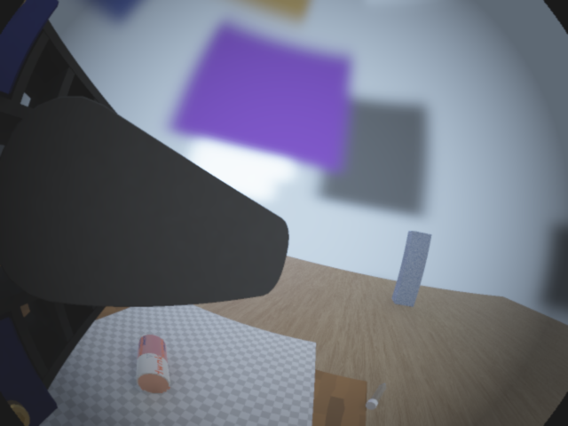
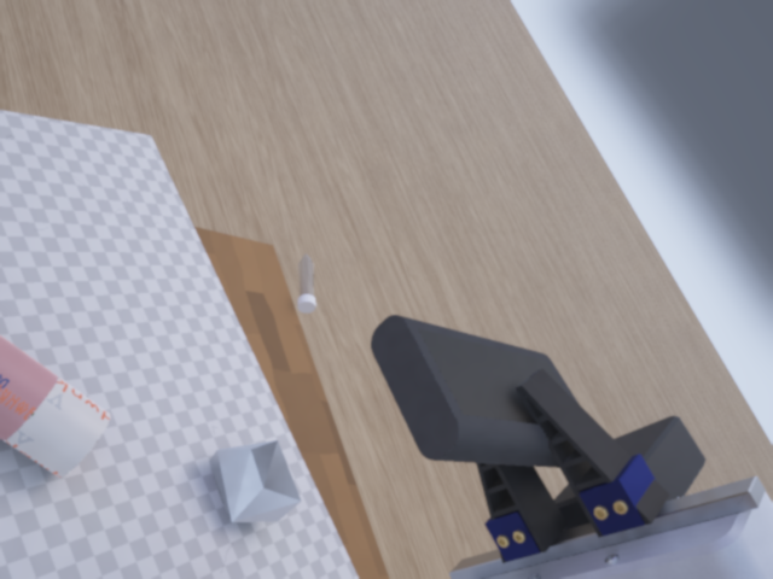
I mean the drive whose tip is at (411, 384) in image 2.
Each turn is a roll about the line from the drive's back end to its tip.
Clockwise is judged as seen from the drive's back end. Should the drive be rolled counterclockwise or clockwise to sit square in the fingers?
Counterclockwise
